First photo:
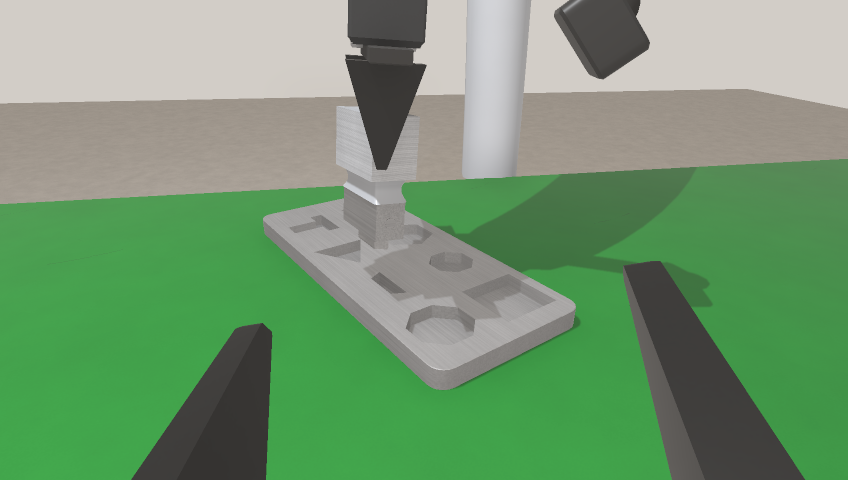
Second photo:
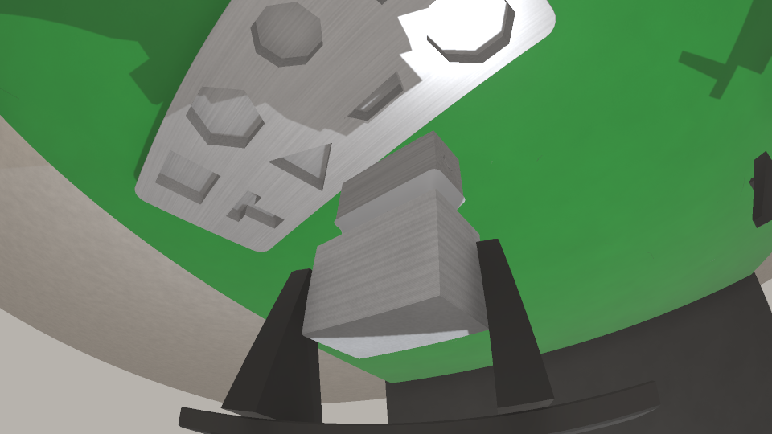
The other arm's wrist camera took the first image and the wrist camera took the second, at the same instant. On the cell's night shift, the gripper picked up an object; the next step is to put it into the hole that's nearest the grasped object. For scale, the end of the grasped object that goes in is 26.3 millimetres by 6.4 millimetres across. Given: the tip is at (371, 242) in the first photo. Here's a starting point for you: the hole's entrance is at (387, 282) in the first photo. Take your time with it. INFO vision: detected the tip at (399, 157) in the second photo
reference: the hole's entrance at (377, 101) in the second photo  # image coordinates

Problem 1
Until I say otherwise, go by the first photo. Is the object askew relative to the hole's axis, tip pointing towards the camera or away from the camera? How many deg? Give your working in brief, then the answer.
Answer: If it were straight, the object would be seen about 65° from end-on
It's seen about 71° from end-on
Its rear end leans 71 - 65 = 6° away from the camera, so its tip points towards the camera
Answer: 6° towards
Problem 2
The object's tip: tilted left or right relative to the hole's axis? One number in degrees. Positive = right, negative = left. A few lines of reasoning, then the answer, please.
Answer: Tip at (371, 242)
30 mm back along its center line: (373, 186)
If it were straight, that would be at (369, 188)
The difference has a component of 3.7 px right
At about 1.99 px/mm, that's 3.7 / 1.99 = 1.9 mm
Its rear end leans asin(1.9 / 30) = 4° that way, so its tip points left
Answer: -4
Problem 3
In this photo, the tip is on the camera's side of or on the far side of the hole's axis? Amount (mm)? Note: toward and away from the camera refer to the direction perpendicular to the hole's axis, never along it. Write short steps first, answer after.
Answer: The first photo: tip at (371, 242), hole at (387, 282)
The second photo: tip at (399, 157), hole at (377, 101)
Let g be the gap along the axis, d the offset away from the first photo's camera, and s the offset to the right in the first photo
s ≈ -7.8 mm
In the first photo it looks 21.5 mm out along the axis: 0.87 g + 0.49 d + 0.01 s = 21.5
In the second photo it looks 6.2 mm across the axis (right is positive): -0.98 d - 0.2 s = 6.2
Solving: g = 27.5 mm, d = -4.7 mm
Answer: 4.7 mm to the camera's side
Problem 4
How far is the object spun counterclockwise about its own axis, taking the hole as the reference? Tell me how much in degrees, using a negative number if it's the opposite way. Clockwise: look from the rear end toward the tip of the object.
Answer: -6
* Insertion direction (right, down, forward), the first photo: [-0.02, 0.91, 0.42]
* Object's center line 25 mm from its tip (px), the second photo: (396, 208)
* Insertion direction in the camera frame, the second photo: [-0.06, -0.79, 0.61]
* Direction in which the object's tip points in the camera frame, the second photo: [0.05, -0.77, 0.64]
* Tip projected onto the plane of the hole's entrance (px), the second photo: (393, 113)
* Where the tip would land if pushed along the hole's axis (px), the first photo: (372, 287)
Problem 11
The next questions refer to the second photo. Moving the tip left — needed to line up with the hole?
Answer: Yes
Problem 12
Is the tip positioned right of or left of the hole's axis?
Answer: Right
